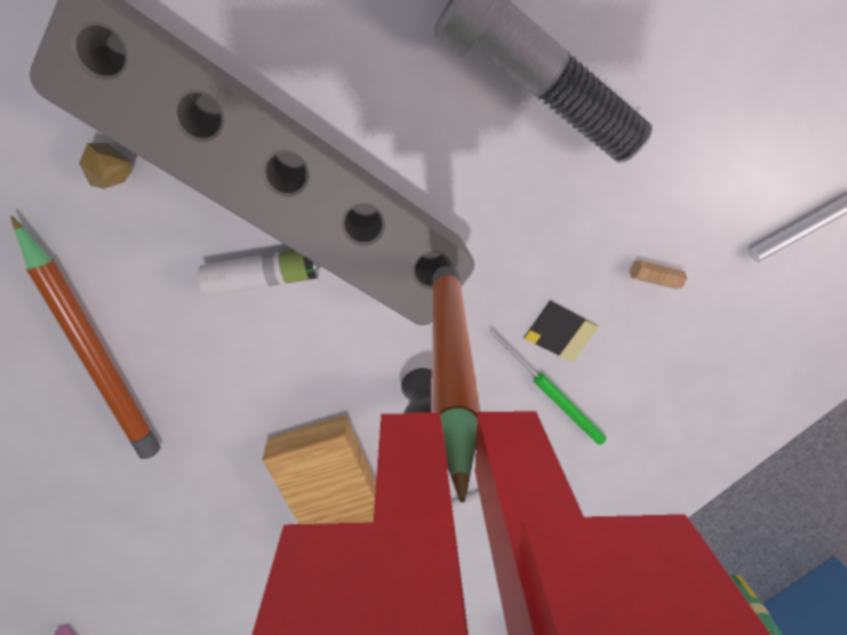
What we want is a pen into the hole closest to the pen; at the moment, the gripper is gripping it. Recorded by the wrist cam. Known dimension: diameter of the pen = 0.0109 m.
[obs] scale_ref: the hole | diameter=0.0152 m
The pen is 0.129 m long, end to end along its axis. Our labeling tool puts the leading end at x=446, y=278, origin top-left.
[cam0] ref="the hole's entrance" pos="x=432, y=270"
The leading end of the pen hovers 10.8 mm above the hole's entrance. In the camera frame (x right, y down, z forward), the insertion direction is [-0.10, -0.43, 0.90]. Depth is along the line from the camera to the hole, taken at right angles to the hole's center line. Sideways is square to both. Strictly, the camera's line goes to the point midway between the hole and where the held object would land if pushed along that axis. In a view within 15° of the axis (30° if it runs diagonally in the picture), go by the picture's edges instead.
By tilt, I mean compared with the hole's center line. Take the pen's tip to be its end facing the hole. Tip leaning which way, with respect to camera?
Away from the camera.
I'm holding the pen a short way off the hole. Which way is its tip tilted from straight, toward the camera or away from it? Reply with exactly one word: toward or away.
away
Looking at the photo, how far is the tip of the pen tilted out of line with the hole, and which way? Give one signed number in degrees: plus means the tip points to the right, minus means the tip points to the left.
5°
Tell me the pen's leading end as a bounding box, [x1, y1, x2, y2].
[435, 268, 457, 289]
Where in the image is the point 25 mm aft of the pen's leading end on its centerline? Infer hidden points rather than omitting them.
x=447, y=299
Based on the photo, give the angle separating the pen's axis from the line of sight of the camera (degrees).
17 deg
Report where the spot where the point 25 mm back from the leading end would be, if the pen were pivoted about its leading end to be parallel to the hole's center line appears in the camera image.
x=456, y=303
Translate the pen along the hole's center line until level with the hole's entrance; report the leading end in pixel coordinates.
x=442, y=269
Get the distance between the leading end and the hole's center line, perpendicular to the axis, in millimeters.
4.3 mm
